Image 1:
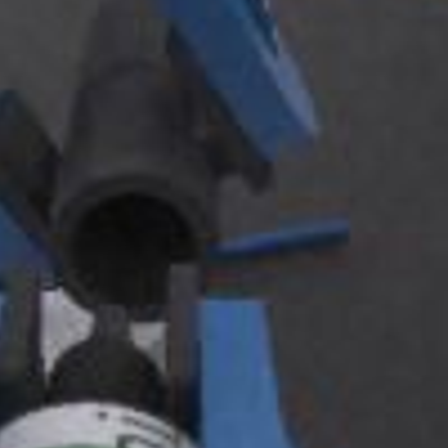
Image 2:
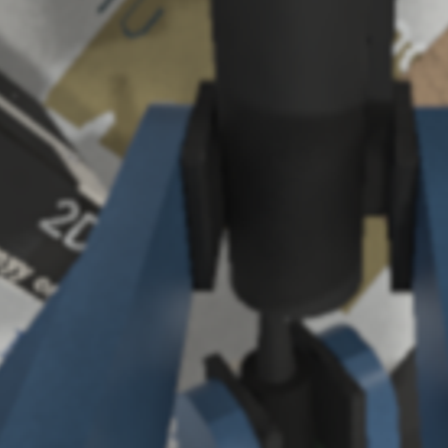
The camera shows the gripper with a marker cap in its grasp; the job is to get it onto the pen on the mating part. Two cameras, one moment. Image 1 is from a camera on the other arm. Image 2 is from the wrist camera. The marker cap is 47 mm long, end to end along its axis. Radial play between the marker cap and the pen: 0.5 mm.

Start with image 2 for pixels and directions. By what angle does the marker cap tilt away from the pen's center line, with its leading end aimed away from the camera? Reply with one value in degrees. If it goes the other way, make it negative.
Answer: 0
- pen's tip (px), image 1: (112, 319)
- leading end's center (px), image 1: (133, 251)

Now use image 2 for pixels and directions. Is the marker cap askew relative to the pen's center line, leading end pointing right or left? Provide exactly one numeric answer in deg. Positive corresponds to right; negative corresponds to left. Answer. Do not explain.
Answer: 0
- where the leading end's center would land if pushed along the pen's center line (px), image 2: (297, 317)
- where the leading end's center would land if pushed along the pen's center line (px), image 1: (130, 286)
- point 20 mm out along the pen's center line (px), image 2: (266, 159)
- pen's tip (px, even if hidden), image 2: (272, 306)
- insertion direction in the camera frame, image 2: [0.00, 0.83, 0.56]
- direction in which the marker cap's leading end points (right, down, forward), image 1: [-0.04, 0.59, -0.81]
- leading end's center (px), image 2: (296, 277)

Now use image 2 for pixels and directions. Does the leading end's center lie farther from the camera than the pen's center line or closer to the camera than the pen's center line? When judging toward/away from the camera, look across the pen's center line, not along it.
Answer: closer

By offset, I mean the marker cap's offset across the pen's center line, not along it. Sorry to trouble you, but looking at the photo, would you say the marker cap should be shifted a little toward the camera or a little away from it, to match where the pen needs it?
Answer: away
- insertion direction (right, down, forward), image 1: [-0.04, 0.59, -0.81]
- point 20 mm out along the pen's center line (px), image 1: (122, 208)
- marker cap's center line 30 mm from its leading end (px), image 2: (290, 27)
